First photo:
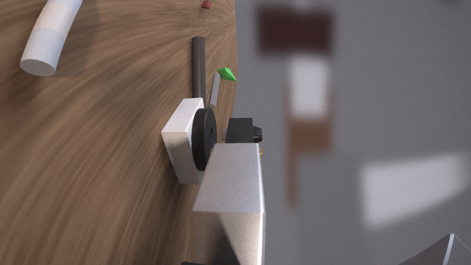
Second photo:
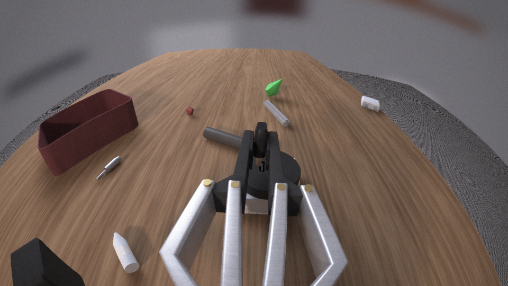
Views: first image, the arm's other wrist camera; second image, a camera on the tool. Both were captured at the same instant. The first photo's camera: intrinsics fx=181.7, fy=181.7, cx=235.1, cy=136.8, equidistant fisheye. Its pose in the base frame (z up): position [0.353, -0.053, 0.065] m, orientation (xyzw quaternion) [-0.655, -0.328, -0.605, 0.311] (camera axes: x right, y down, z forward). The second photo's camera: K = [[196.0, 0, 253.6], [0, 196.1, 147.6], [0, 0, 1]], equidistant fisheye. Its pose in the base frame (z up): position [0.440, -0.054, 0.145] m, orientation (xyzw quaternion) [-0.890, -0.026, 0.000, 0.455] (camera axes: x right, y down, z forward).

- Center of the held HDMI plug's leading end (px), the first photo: (222, 134)
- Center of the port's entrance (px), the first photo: (210, 133)
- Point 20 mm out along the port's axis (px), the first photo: (233, 133)
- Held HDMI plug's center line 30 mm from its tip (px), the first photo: (258, 134)
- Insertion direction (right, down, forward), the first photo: [-1.00, 0.01, 0.07]
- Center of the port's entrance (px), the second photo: (261, 166)
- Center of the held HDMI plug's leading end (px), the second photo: (258, 160)
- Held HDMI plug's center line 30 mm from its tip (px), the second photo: (261, 129)
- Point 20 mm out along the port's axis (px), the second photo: (263, 148)
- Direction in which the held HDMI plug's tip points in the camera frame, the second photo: [-0.06, 0.81, 0.59]
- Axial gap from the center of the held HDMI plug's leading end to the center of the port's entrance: 11.5 mm
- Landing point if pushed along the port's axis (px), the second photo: (257, 170)
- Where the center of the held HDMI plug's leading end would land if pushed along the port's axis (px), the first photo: (209, 134)

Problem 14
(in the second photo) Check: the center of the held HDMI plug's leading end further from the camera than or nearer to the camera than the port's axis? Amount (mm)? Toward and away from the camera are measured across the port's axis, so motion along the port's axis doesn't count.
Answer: Nearer, 5.9 mm

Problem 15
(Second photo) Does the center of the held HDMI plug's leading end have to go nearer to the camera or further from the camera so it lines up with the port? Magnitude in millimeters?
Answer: Further, 5.9 mm

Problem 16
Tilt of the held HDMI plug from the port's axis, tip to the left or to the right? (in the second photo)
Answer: Left

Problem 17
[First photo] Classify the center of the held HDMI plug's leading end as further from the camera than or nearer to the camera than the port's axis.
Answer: Nearer

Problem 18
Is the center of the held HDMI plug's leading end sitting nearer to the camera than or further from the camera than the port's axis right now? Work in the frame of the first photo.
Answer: Nearer
